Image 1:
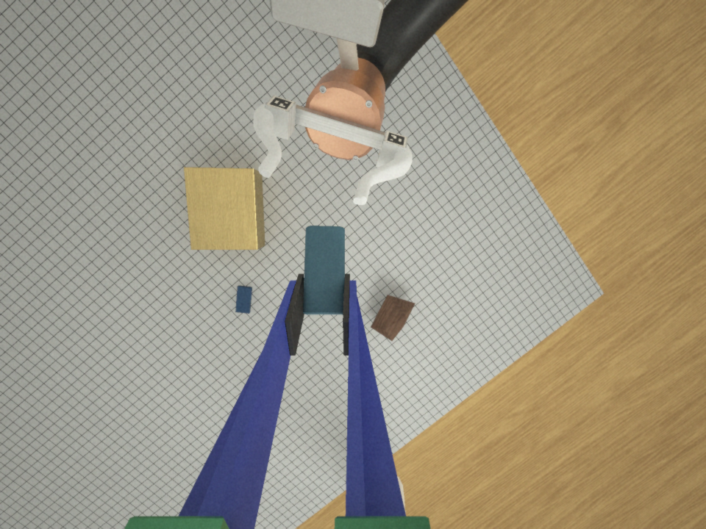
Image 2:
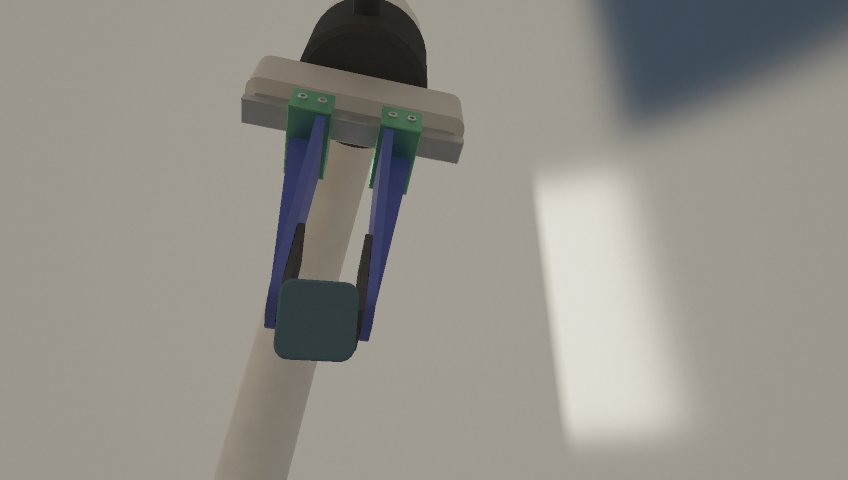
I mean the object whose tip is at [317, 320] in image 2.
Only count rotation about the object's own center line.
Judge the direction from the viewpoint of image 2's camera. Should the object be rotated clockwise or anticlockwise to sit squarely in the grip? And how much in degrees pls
clockwise, 4 deg
